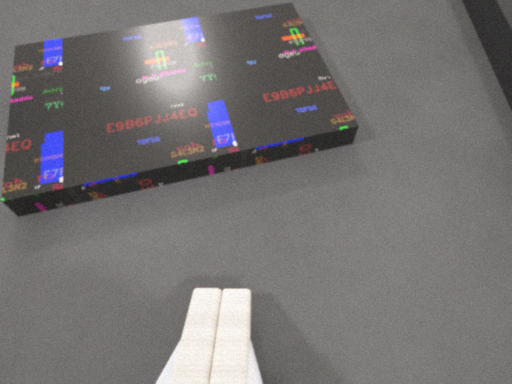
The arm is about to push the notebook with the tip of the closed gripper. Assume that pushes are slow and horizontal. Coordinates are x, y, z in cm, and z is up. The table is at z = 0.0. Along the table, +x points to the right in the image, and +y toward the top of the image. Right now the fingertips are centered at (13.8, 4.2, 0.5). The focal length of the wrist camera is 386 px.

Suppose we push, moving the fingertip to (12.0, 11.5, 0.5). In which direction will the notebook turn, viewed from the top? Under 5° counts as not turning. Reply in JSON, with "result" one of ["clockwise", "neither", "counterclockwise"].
{"result": "neither"}

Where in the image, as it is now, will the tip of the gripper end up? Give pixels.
(187, 121)
